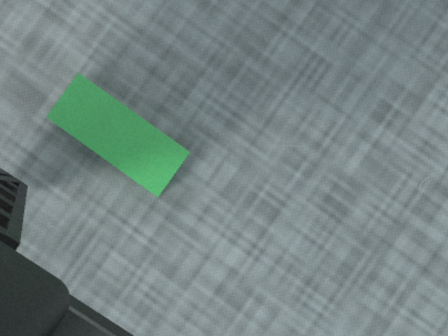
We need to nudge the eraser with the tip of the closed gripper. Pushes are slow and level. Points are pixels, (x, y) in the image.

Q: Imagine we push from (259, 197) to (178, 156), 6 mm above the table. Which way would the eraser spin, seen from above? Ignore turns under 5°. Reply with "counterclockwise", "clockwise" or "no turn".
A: no turn
